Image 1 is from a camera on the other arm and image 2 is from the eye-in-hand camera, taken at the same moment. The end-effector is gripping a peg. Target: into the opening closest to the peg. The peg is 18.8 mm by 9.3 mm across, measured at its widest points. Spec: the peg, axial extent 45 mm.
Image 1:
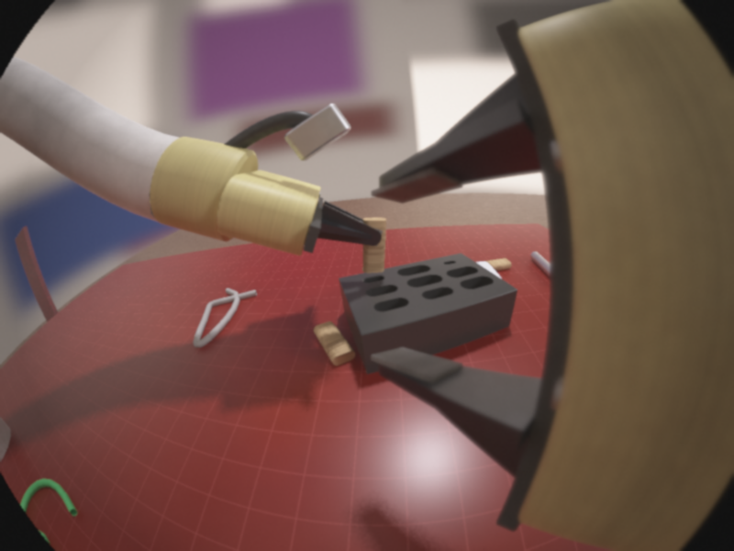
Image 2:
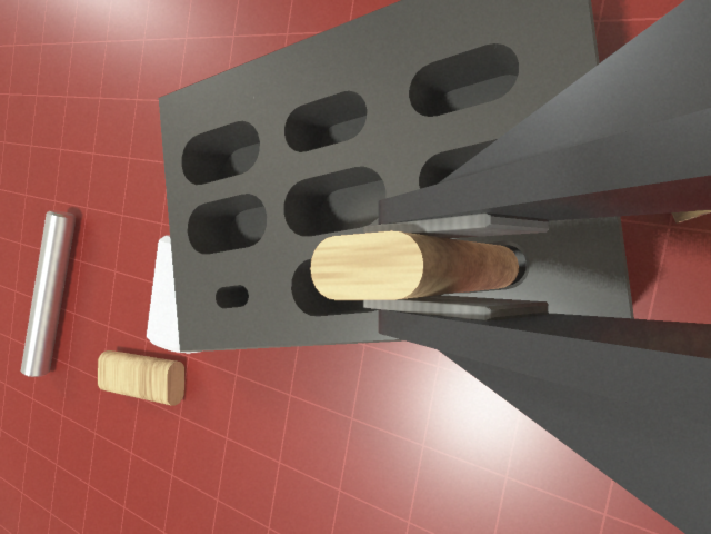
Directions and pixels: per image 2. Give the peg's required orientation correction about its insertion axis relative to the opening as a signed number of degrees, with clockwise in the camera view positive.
-5°
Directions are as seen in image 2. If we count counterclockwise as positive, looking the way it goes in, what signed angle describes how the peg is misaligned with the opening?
-5°
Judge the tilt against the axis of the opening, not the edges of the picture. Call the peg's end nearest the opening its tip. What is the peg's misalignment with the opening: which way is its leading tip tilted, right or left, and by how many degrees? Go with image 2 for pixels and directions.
Right, 7 degrees
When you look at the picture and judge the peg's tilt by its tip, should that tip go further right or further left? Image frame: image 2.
The tip should go further left.
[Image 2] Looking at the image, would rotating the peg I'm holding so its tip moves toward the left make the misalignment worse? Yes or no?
No
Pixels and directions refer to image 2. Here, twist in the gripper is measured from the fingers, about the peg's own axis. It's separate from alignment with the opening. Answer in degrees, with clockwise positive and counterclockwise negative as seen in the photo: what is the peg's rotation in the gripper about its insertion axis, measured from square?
-2°
